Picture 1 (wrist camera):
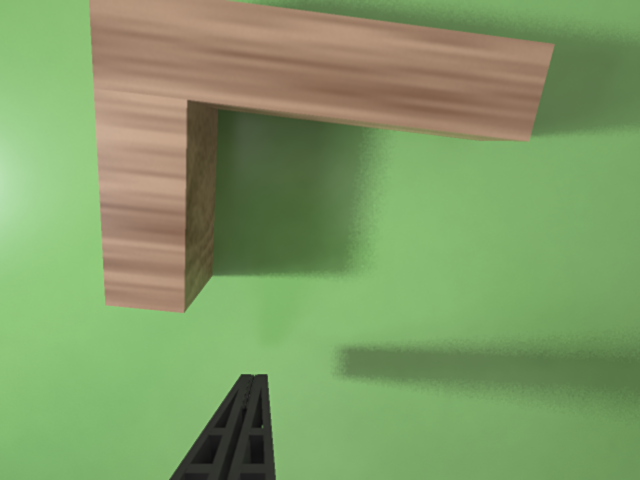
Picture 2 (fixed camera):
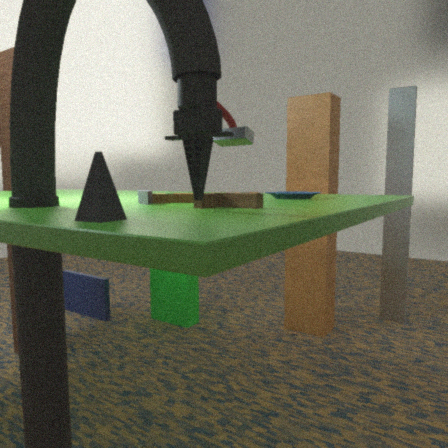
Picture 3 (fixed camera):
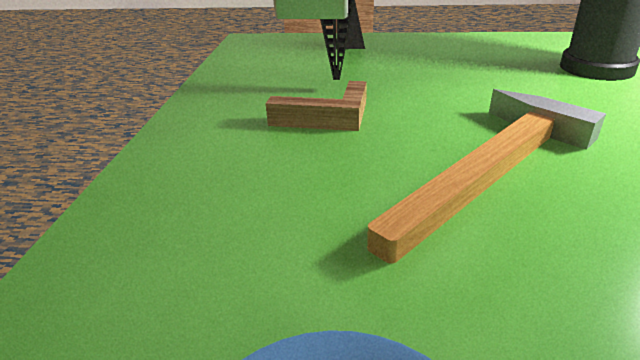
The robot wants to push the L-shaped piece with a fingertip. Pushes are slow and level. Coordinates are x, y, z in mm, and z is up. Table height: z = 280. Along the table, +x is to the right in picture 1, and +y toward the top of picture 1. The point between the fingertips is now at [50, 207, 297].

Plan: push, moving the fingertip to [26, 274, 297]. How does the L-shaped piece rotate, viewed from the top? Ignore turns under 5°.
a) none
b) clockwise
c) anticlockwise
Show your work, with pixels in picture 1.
The push goes from [255, 390] to [152, 175].
In picture 1, it goes mostly up.
The center of mass is at [263, 122].
The push's line passes left of the center of mass.
Pushing up, left of the center of mass, turns it clockwise.
Answer: b
